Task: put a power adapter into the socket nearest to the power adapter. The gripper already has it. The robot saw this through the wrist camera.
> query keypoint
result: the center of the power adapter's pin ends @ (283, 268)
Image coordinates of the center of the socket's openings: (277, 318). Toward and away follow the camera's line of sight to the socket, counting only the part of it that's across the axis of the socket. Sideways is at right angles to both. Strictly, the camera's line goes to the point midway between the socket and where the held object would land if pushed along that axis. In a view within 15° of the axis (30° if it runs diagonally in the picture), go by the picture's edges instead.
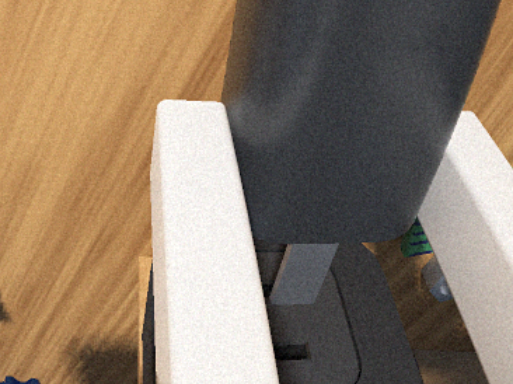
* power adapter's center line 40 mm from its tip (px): (355, 30)
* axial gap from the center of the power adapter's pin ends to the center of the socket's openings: 11.2 mm
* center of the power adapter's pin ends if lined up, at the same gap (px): (294, 275)
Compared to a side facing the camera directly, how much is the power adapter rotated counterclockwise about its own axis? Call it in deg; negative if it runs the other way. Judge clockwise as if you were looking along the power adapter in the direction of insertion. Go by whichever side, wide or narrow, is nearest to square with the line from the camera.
+25
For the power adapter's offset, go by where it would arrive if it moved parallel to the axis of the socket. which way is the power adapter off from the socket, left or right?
left
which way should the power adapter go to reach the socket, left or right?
right
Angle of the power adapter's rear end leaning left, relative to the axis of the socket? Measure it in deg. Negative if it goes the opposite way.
0
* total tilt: 0 degrees
